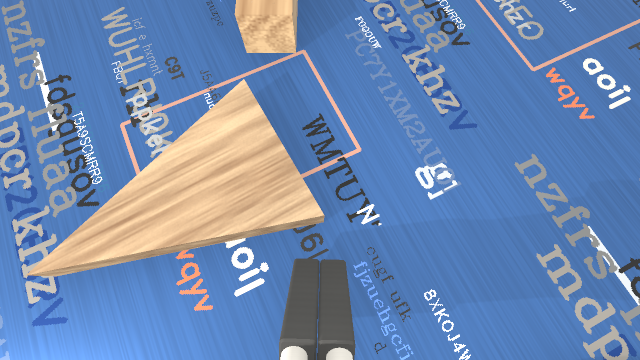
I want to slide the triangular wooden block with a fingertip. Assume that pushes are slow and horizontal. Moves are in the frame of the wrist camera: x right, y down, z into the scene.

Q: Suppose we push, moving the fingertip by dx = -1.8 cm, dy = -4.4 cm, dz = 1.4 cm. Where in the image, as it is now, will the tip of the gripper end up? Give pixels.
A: (270, 161)

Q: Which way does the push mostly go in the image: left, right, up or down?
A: up

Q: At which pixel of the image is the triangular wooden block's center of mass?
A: (209, 188)

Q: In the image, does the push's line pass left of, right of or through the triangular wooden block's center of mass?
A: Right of it

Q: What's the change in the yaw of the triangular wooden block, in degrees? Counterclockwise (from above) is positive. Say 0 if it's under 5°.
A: 38

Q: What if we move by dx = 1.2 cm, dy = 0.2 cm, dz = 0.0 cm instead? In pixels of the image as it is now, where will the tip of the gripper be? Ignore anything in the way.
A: (355, 295)

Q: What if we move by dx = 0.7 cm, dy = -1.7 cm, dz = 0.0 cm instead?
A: (338, 237)
